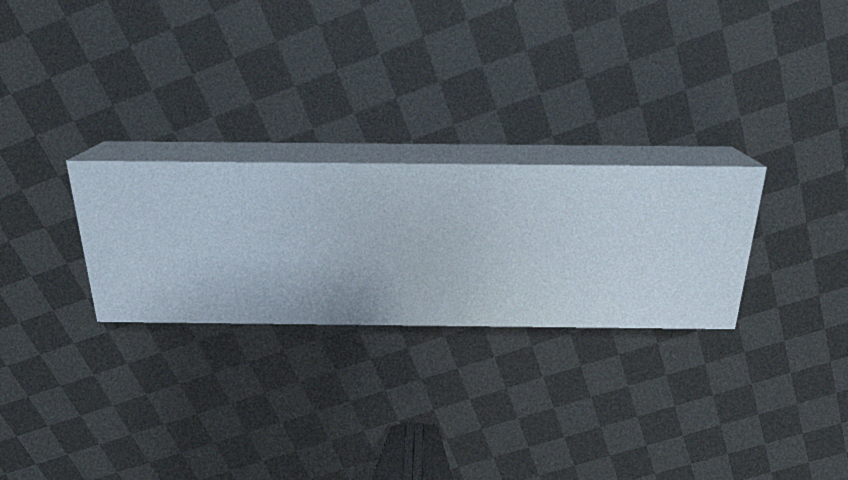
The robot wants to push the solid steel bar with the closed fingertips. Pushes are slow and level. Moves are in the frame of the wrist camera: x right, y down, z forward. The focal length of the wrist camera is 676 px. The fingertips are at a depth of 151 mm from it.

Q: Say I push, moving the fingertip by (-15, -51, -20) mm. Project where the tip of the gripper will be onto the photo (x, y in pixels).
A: (336, 203)

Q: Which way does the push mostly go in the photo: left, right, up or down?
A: up

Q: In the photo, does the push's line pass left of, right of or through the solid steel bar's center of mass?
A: Left of it

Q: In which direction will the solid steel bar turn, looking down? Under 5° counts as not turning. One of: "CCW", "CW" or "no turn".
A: CW
